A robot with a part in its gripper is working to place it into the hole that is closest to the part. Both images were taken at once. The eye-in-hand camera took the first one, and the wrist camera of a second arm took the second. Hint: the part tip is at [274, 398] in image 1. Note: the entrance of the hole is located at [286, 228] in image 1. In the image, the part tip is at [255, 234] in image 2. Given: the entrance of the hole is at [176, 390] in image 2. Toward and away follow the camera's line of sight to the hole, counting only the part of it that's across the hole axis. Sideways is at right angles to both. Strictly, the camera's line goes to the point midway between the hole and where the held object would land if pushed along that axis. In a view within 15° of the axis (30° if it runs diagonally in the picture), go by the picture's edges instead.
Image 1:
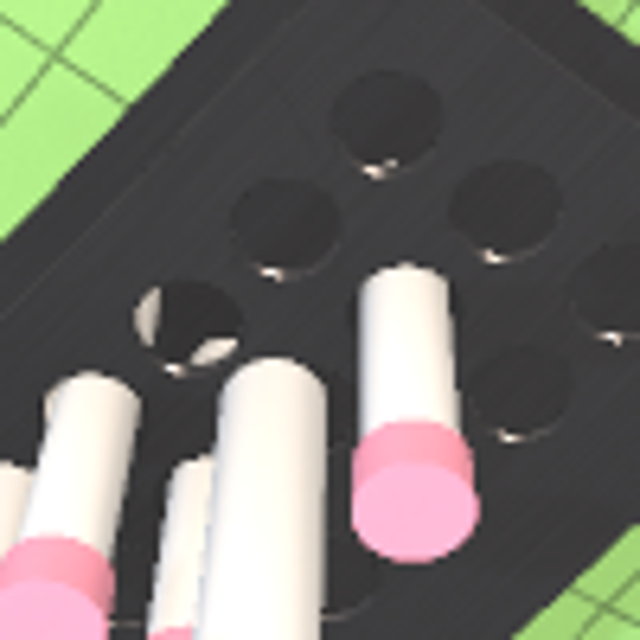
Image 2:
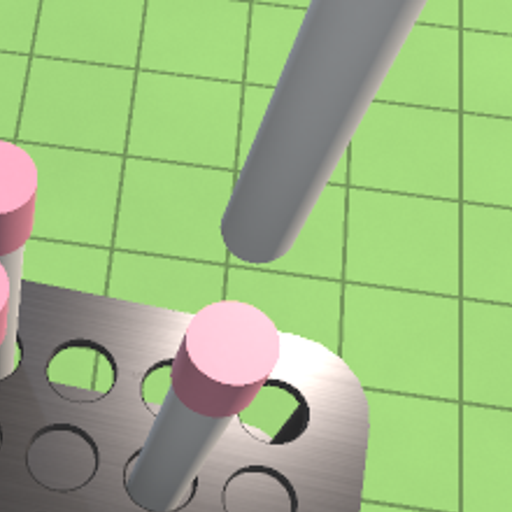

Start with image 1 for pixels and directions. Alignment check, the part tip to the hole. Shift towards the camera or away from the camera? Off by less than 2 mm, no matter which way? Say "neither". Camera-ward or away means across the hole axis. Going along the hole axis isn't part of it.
neither
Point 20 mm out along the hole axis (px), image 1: [280, 312]
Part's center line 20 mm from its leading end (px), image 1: [266, 513]
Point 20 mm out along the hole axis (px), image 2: [207, 324]
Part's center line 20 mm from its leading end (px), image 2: [316, 106]
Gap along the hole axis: 39 mm
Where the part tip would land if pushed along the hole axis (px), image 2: [182, 388]
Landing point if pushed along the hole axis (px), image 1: [287, 220]
